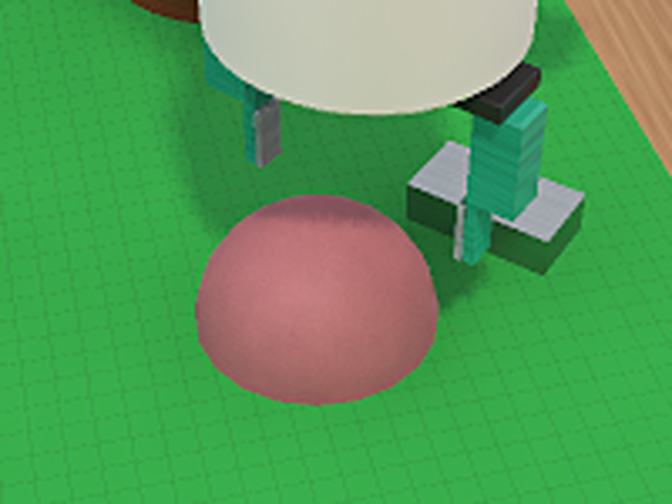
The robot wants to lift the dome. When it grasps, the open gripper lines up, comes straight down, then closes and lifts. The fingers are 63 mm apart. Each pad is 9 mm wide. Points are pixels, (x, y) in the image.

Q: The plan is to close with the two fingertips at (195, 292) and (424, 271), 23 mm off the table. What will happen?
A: It slips out of the fingers as they lift.
